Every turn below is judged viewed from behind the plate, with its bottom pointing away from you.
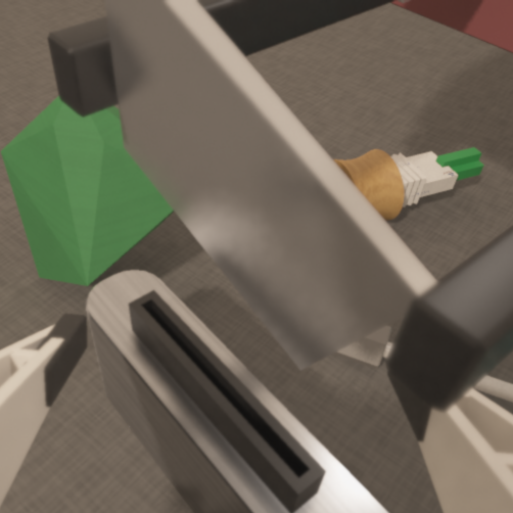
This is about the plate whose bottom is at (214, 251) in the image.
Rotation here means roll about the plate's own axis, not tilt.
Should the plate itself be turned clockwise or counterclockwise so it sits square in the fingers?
counterclockwise
